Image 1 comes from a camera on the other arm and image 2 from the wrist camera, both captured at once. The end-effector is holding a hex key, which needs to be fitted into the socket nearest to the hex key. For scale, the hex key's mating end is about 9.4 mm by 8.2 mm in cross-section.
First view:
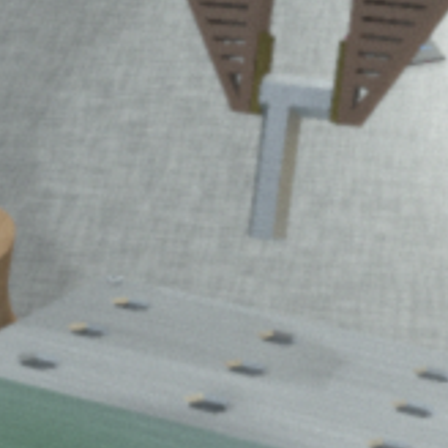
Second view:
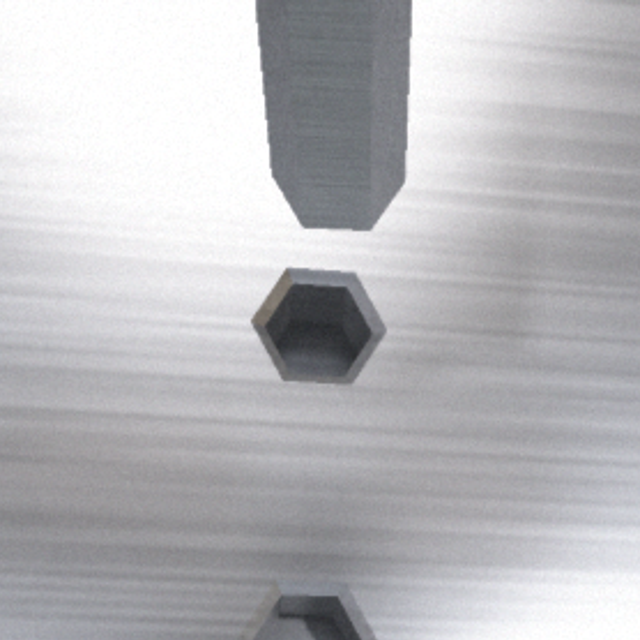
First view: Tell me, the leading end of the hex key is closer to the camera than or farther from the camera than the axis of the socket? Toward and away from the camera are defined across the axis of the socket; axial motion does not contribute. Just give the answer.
Closer

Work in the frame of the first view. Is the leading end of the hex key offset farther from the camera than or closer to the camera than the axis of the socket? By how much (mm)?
Closer, 0.7 mm

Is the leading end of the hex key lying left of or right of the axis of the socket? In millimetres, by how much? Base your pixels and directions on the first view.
Left, 0.2 mm

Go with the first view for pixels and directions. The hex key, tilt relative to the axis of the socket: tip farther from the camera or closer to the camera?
Closer

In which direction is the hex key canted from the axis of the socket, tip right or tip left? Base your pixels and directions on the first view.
Right

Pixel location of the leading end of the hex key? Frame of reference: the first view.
(266, 239)

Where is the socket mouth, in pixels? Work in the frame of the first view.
(246, 367)

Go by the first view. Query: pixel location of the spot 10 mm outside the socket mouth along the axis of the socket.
(252, 328)

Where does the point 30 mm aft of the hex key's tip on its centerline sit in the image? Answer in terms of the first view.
(282, 112)

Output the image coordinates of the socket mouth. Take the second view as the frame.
(319, 325)

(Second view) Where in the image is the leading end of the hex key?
(338, 183)

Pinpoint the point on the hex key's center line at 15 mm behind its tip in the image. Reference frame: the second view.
(334, 45)

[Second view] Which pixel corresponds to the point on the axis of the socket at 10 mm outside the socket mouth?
(324, 286)

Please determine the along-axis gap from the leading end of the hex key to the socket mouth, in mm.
32.3 mm

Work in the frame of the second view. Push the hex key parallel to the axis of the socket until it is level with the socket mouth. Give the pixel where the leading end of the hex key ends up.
(319, 334)

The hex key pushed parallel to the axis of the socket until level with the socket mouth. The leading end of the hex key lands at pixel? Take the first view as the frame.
(246, 368)

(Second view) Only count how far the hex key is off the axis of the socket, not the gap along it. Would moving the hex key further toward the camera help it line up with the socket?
No

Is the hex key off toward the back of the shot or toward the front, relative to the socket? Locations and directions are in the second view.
Toward the front
